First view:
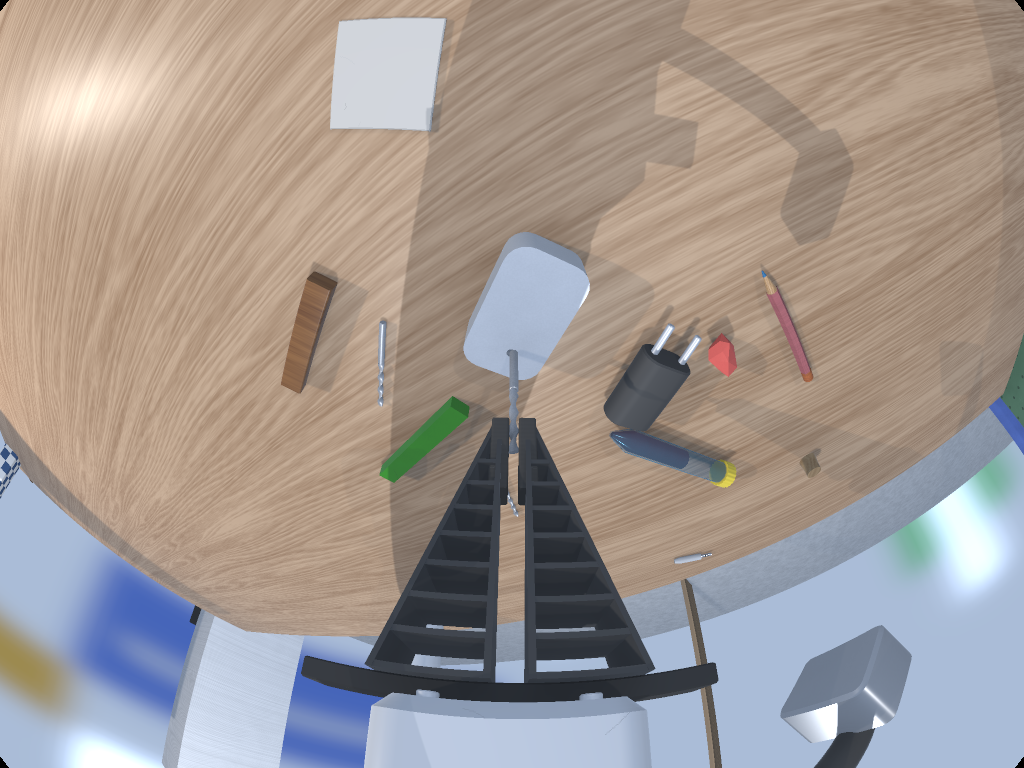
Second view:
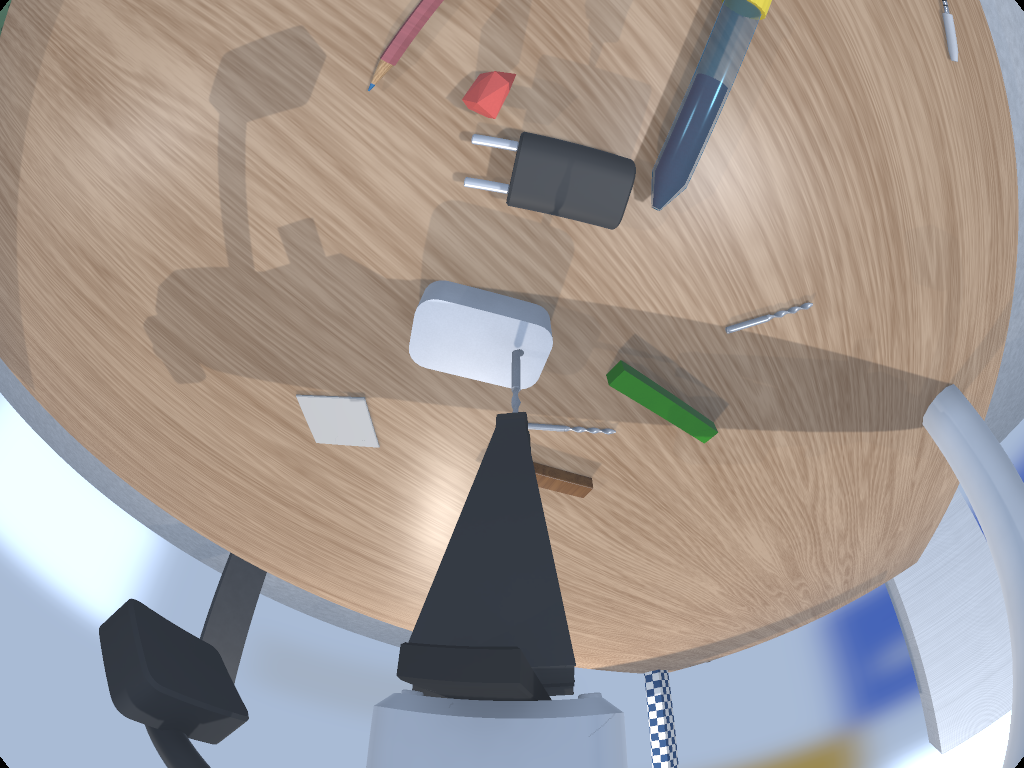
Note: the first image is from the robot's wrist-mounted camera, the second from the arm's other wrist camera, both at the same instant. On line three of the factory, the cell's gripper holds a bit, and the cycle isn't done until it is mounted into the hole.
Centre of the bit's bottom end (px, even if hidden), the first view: (513, 352)
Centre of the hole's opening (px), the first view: (511, 353)
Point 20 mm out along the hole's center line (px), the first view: (510, 378)
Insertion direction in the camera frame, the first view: [0.01, -0.64, 0.77]
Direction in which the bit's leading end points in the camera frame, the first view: [0.00, -0.64, 0.77]
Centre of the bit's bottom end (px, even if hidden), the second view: (516, 353)
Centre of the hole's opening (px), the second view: (519, 352)
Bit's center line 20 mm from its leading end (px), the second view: (516, 378)
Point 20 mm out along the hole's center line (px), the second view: (519, 378)
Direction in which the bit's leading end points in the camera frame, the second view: [0.01, -0.63, 0.78]
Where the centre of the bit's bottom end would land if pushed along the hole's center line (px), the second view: (516, 350)
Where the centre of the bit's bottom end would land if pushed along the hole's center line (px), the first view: (513, 350)
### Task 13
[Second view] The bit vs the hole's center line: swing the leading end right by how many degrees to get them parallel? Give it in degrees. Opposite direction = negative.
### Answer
+0.4
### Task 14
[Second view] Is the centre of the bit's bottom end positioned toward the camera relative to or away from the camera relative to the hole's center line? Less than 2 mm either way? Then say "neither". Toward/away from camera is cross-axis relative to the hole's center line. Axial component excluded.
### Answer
neither
